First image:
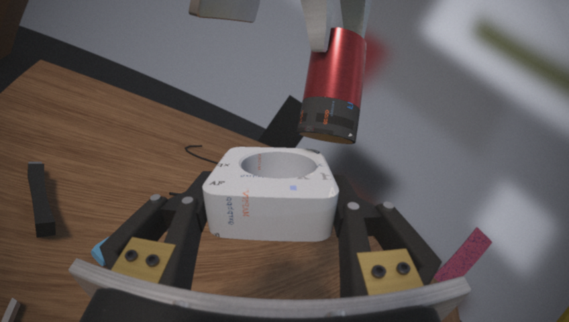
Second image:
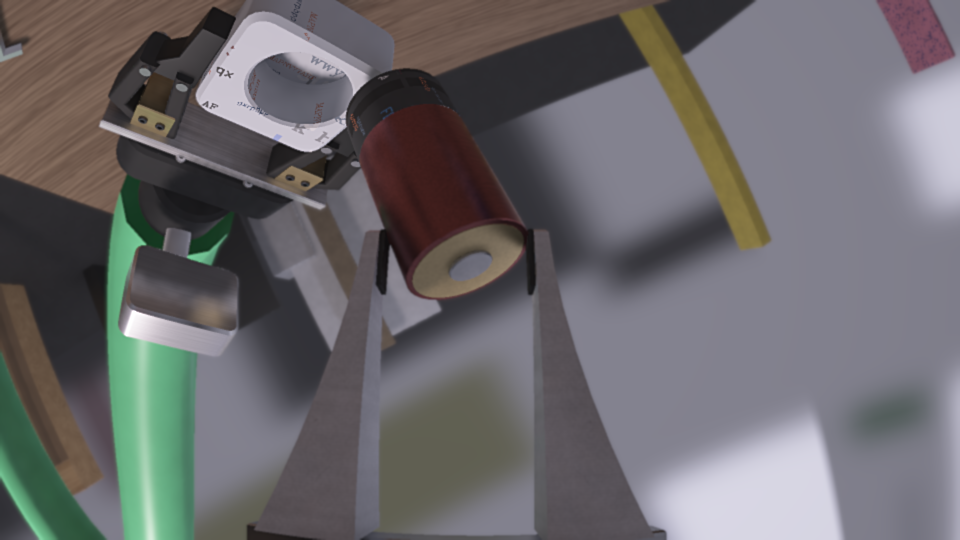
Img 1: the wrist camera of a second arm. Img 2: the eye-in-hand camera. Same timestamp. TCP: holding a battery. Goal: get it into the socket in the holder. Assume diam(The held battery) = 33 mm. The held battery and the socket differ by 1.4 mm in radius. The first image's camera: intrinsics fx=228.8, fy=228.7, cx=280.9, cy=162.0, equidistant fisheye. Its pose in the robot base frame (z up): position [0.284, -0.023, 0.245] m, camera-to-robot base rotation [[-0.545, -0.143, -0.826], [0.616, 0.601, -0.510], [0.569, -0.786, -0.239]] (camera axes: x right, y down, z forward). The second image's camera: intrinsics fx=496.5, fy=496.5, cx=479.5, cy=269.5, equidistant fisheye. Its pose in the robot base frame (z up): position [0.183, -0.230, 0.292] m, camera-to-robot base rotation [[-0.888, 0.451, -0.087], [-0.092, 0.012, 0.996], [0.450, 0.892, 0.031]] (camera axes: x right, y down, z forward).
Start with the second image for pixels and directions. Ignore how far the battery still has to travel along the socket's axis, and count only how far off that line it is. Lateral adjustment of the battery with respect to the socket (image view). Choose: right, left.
Left
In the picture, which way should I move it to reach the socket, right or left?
left
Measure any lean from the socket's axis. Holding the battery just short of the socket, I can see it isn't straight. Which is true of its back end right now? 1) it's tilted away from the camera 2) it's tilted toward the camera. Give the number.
2
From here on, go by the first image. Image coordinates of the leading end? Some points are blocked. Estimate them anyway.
x=326, y=138
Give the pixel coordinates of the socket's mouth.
x=278, y=161
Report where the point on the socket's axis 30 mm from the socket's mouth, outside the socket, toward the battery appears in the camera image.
x=280, y=97
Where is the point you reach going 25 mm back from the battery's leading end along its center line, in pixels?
x=332, y=95
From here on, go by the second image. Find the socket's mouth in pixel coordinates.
x=299, y=93
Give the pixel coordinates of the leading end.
x=395, y=110
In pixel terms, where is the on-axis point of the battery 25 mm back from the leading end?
x=421, y=163
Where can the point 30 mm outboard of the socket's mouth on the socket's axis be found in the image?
x=283, y=169
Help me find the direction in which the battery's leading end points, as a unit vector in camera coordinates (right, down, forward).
[-0.39, -0.80, 0.45]
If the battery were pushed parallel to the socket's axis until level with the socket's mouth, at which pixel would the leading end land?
x=396, y=95
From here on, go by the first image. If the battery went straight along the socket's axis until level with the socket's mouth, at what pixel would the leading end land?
x=325, y=150
